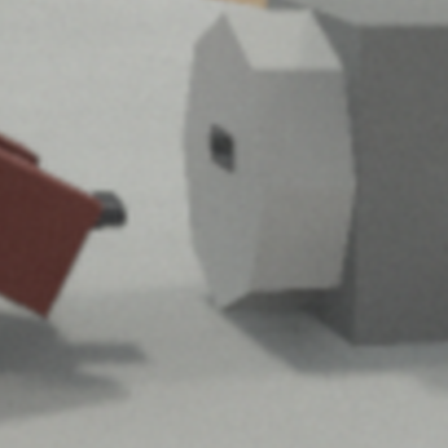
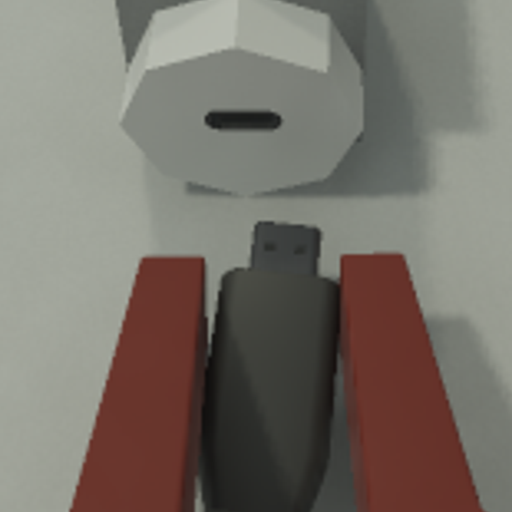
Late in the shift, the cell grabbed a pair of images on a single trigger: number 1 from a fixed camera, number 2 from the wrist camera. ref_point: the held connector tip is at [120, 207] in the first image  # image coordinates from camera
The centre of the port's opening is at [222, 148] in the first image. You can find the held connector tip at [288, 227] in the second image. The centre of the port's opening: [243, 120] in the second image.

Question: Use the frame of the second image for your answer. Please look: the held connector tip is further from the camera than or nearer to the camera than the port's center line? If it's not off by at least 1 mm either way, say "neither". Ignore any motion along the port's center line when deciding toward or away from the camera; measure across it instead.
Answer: Further
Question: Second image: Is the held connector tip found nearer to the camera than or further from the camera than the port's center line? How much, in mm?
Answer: 4.2 mm further
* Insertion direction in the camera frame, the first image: [0.96, 0.01, 0.27]
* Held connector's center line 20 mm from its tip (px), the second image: [268, 395]
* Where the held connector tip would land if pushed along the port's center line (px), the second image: [291, 142]
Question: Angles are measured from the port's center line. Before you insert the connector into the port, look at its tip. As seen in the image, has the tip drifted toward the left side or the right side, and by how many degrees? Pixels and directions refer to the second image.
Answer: The right side, 4 degrees
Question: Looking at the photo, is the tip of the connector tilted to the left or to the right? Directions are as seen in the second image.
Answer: To the right.
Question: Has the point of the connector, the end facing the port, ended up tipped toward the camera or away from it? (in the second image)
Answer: Toward the camera
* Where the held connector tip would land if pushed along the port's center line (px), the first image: [238, 203]
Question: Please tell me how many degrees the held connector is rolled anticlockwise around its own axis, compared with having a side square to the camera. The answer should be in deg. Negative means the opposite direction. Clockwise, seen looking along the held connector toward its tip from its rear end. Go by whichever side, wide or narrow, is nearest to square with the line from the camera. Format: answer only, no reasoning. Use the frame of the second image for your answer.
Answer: 3
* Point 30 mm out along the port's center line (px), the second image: [225, 346]
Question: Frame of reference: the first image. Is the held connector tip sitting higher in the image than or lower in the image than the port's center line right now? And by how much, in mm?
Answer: 5.7 mm lower
